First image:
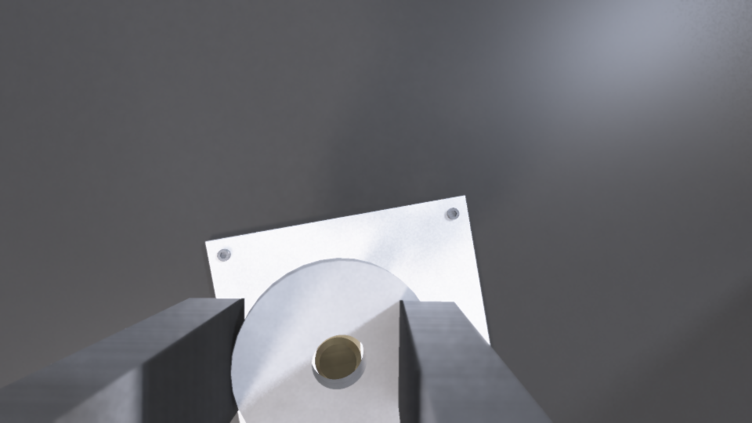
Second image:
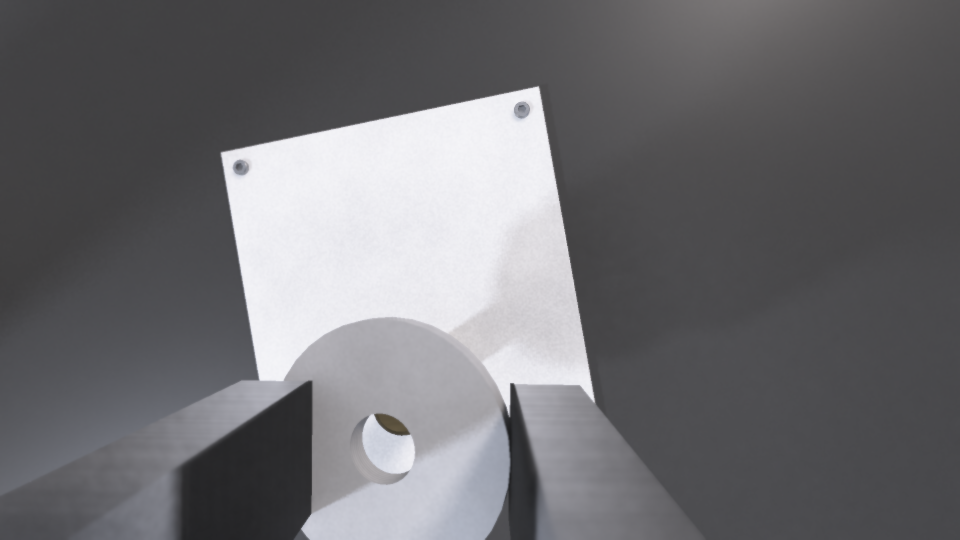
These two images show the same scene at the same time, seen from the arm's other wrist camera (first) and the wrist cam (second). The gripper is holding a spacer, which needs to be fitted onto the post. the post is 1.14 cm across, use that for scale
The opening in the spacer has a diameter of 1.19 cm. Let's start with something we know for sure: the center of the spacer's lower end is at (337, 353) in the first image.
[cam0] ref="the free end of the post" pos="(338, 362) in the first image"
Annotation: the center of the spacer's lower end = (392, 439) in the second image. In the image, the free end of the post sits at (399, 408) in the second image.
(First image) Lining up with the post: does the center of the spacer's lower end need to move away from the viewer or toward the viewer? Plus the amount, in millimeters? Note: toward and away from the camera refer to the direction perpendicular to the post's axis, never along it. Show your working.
The first image: leading end at (337, 353), post at (338, 362)
The second image: leading end at (392, 439), post at (399, 408)
Let g be the gap along the axis, d the offset away from the first image's camera, and s the offset to the right in the first image
s ≈ -0.3 mm
In the first image it looks -1.9 mm out along the axis: 0.41 g + 0.91 d = -1.9
In the second image it looks 4.8 mm out along the axis: 0.38 g - 0.76 d + 0.53 s = 4.8
Solving: g = 4.7 mm, d = -4.2 mm
Final answer: 4.2 mm away
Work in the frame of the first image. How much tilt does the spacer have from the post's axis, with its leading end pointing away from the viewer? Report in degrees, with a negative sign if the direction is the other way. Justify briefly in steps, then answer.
Leading end at (337, 353)
10 mm back along its center line: (343, 375)
If it were straight, that would be at (335, 374)
The difference has a component of 0.1 px away from the viewer
At about 5.0 px/mm, that's 0.1 / 5.0 = 0.0 mm
Its back end leans asin(0.0 / 10) = 0° that way
Final answer: 0
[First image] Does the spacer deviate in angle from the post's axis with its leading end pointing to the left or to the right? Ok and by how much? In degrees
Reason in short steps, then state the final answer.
Leading end at (337, 353)
10 mm back along its center line: (343, 375)
If it were straight, that would be at (335, 374)
The difference has a component of 8.0 px to the right
At about 5.04 px/mm, that's 8.0 / 5.04 = 1.6 mm
Its back end leans asin(1.6 / 10) = 9° that way, so its leading end points to the left
Final answer: 9° left
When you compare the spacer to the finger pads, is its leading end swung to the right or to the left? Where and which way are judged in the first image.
left
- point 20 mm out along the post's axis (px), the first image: (334, 411)
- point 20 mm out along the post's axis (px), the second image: (363, 451)
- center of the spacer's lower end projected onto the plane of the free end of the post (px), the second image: (399, 430)
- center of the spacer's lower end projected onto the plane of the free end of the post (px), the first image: (338, 345)
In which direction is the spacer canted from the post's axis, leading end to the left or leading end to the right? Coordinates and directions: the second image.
right
